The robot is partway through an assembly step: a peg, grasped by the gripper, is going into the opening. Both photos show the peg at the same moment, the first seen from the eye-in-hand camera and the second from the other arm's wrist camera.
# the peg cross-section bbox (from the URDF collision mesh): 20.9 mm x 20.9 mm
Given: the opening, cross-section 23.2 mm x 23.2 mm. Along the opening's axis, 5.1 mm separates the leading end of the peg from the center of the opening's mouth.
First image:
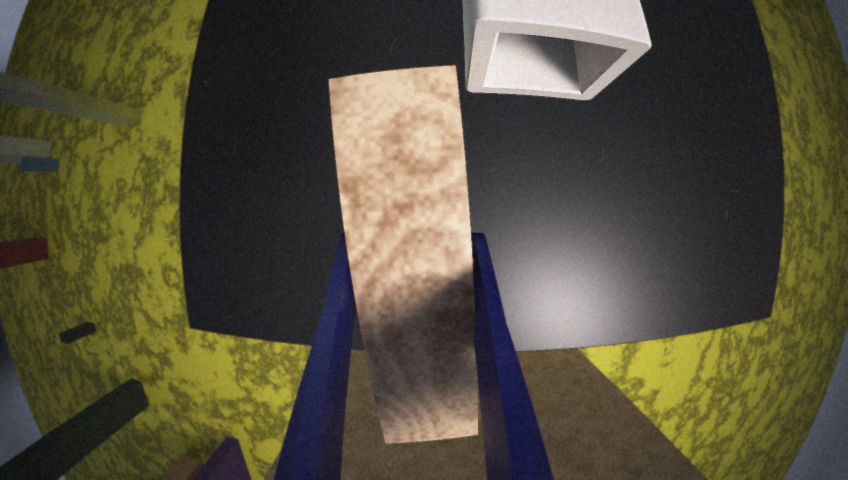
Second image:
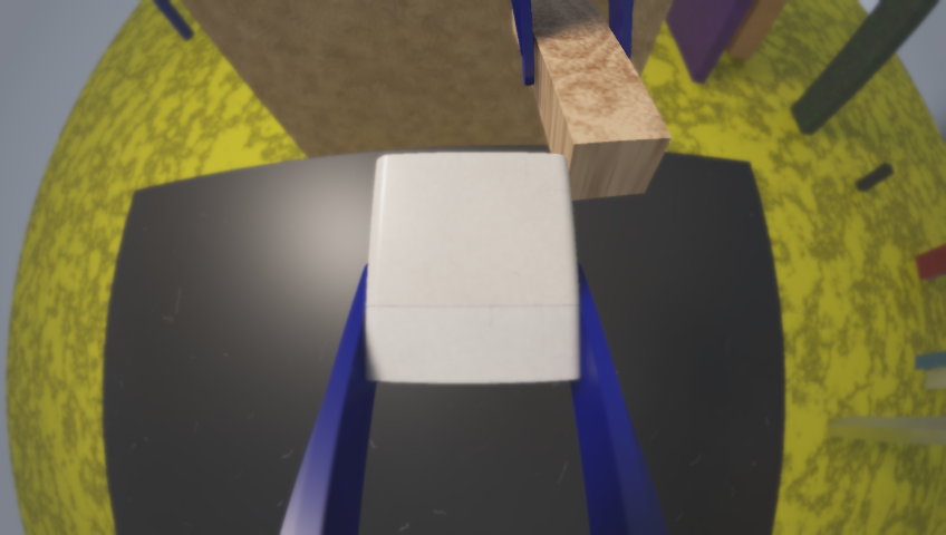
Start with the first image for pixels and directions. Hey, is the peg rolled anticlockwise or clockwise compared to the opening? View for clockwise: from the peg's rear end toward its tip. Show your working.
Across its tip, its midline runs from (341, 92) to (448, 81)
Matched to the opening, that would run from (342, 93) to (448, 79)
So it's rolled about 6° clockwise
Final answer: Clockwise
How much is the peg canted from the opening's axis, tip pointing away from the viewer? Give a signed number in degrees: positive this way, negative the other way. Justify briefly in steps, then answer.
If it were straight, the peg would be seen about 67° from end-on
It's seen about 76° from end-on
Its rear end leans 76 - 67 = 9° away from the viewer, so its tip points toward the viewer
Final answer: -9
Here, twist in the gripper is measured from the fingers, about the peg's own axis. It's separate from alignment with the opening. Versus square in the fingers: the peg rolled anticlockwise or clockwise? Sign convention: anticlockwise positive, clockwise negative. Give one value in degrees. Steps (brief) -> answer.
Across its tip, its midline runs from (341, 92) to (448, 81)
Square in the fingers, that would run from (341, 92) to (448, 81)
So it's rolled about 0°
Final answer: 0
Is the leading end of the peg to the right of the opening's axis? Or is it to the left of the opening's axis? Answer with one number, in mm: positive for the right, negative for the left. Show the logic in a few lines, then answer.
Tip at (394, 85), opening at (548, 68)
Gap along the axis ≈ 5.1 mm
Pushed straight in, it lands at (395, 62)
Its miss has a component of 154.9 px to the left
Scale that way ≈ 5.09 px/mm
Offset = 154.9 / 5.09 = 30.4 mm
Final answer: -30.4
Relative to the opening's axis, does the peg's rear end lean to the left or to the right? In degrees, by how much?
4° right
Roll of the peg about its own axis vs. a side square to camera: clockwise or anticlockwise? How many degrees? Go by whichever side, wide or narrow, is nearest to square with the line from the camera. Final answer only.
1° anticlockwise
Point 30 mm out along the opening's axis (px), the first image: (555, 215)
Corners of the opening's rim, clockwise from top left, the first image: (499, 34), (623, 50), (580, 93), (485, 86)
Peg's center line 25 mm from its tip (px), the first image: (407, 212)
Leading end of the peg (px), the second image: (614, 171)
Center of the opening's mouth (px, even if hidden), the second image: (472, 191)
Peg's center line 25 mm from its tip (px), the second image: (584, 93)
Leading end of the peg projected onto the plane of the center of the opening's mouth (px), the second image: (617, 193)
